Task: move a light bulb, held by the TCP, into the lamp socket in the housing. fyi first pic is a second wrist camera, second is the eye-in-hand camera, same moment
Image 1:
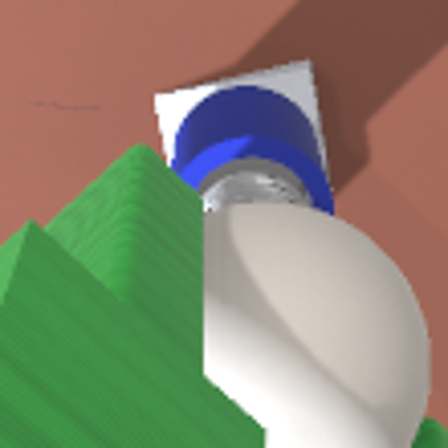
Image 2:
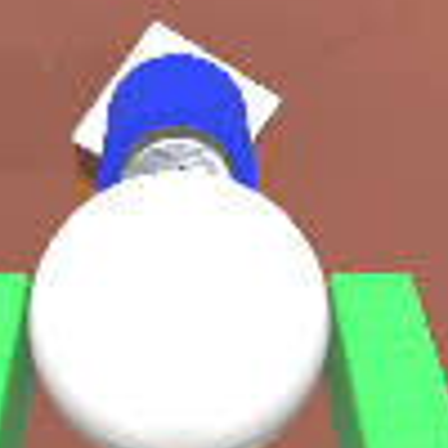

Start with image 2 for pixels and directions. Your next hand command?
It's lined up and straight, so guide it straight in.

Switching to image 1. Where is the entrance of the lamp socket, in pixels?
(251, 215)

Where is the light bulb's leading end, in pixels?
(251, 224)

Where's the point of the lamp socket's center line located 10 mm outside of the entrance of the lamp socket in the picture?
(253, 245)

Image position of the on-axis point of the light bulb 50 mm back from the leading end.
(269, 428)

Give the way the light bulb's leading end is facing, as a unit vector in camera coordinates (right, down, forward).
[0.00, -0.29, 0.96]

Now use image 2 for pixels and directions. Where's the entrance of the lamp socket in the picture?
(177, 179)

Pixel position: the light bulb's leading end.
(177, 188)

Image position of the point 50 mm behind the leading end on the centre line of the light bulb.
(179, 375)

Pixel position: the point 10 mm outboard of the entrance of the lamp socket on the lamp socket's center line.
(177, 208)

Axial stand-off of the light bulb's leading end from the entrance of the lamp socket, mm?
3.4 mm

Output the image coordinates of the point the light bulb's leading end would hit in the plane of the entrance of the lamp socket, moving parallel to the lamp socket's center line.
(177, 179)

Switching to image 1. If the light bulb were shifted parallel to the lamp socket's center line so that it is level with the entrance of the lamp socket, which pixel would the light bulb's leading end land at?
(250, 215)
